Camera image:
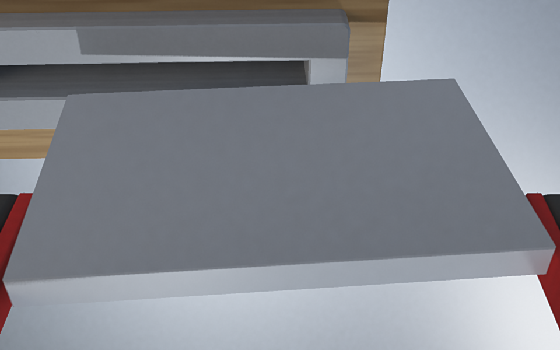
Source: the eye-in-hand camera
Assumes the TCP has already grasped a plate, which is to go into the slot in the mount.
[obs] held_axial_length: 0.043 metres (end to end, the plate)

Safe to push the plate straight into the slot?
Not yet. Swing the plate's rear end 3 deg left, pivoting on its leading end. Move the plate 25.5 mm left and 6.4 mm to the far side. Then slide it straight in.
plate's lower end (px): x=265, y=97
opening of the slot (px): x=122, y=80
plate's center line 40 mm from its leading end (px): x=284, y=260
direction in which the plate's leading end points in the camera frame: [-0.08, -0.61, 0.79]
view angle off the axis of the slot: 32 deg
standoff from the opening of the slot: 8.3 mm
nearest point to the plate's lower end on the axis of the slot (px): x=115, y=104
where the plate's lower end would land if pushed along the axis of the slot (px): x=264, y=74
